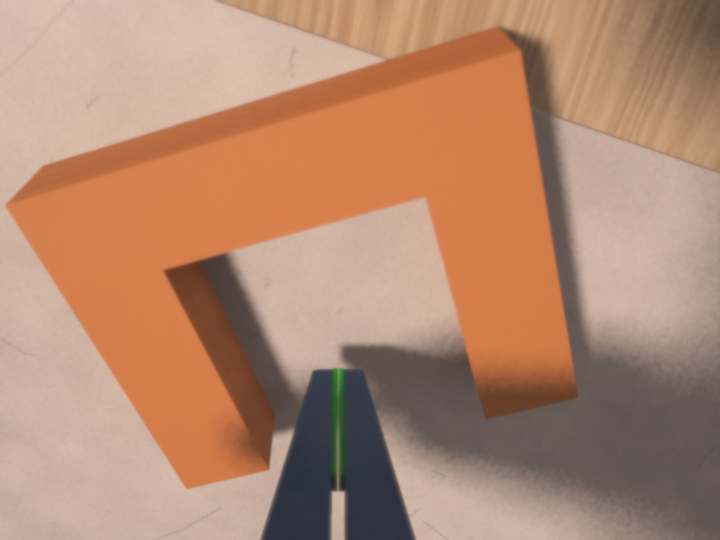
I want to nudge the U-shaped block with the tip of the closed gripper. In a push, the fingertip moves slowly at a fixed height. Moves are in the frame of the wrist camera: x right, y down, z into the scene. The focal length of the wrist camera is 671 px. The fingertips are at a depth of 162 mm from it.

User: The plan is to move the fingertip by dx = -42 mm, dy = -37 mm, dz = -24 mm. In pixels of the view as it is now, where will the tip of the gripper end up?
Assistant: (127, 212)

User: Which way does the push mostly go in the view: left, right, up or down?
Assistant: left

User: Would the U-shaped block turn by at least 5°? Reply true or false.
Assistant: true

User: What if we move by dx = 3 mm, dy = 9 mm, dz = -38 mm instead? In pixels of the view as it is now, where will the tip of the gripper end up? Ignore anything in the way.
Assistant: (345, 457)

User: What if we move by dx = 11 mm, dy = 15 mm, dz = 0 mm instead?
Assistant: (383, 436)
